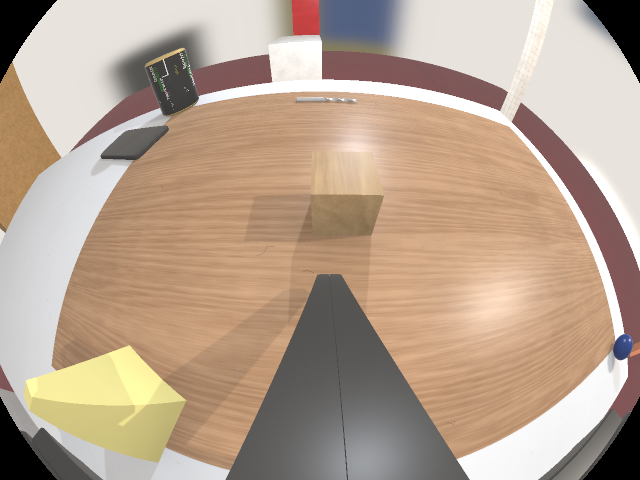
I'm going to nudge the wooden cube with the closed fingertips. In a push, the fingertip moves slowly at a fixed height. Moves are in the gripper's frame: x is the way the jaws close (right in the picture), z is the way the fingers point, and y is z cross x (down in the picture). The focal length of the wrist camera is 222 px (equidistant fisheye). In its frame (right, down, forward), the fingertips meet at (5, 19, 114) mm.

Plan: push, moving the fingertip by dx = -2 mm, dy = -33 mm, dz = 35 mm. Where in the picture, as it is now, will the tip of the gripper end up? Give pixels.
(324, 206)

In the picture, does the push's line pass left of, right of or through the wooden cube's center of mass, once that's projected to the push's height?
Left of it

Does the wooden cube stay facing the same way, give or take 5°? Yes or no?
No

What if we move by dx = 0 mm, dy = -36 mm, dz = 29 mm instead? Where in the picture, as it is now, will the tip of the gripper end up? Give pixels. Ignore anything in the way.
(327, 201)
